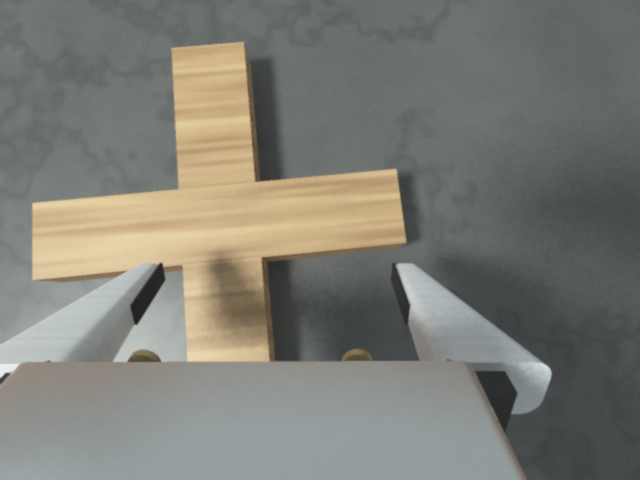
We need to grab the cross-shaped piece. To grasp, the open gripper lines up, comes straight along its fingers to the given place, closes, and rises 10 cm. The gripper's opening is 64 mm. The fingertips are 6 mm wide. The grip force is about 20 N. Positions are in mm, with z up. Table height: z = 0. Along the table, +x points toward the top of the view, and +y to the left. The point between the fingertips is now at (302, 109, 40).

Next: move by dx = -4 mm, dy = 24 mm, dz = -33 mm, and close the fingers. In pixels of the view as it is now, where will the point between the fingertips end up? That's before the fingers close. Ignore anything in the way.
(220, 287)

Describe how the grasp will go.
It's held firmly, and lifts cleanly.

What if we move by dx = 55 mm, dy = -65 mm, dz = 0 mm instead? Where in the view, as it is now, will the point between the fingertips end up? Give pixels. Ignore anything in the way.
(493, 91)

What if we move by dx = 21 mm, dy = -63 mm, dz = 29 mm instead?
(556, 165)
